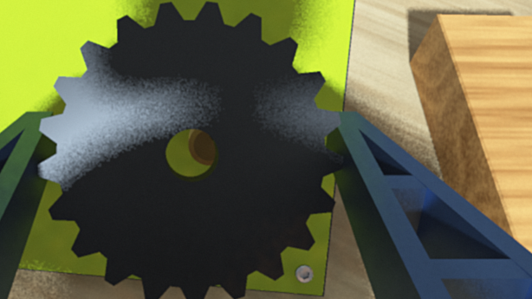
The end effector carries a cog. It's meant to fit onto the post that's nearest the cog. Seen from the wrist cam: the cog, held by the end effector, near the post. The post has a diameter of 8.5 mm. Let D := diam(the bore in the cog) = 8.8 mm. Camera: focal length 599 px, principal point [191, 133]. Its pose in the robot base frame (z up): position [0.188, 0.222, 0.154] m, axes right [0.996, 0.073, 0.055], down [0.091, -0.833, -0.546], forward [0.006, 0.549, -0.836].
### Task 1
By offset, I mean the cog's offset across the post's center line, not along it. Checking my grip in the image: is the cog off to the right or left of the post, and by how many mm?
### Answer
Left, 3.8 mm
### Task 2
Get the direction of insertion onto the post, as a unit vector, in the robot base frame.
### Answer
[0.00, 0.60, -0.80]
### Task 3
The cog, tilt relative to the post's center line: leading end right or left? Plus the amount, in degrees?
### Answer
2.1° left
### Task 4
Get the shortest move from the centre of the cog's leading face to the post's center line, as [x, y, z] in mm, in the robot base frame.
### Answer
[3.8, 0.2, 0.1]
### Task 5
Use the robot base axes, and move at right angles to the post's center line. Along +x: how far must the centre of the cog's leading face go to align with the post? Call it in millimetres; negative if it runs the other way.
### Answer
+3.8
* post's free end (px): [209, 145]
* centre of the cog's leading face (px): [190, 151]
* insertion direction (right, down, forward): [0.00, -0.06, 1.00]
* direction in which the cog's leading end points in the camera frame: [-0.04, -0.05, 1.00]
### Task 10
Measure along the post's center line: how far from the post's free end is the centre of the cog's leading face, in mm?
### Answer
Hard to tell from nearly end-on: roughly 12 to 25 mm. A side view would help.
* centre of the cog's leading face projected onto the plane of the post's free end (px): [190, 144]
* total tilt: 2.2°
